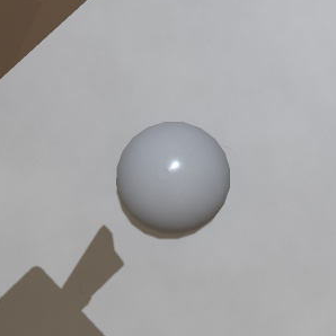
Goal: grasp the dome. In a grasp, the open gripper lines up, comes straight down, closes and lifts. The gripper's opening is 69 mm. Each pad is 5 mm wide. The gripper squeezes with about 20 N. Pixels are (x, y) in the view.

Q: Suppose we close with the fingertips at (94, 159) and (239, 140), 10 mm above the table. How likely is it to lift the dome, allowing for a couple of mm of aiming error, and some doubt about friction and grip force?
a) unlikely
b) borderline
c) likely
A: b
